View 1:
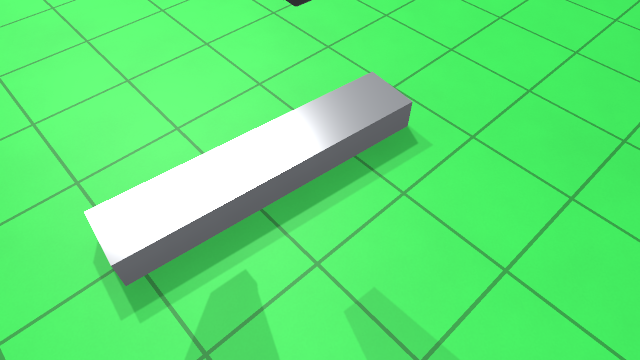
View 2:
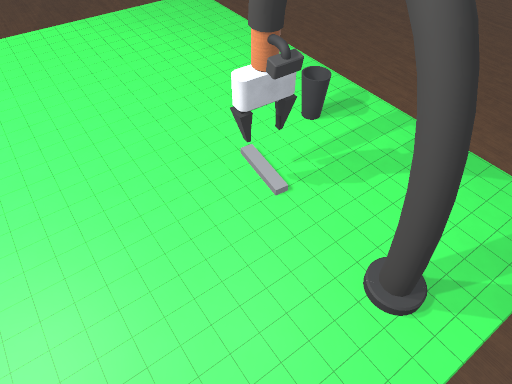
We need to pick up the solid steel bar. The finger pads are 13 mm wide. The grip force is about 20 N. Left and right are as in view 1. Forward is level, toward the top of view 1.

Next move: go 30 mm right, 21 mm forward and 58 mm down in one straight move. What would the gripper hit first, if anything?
Nothing
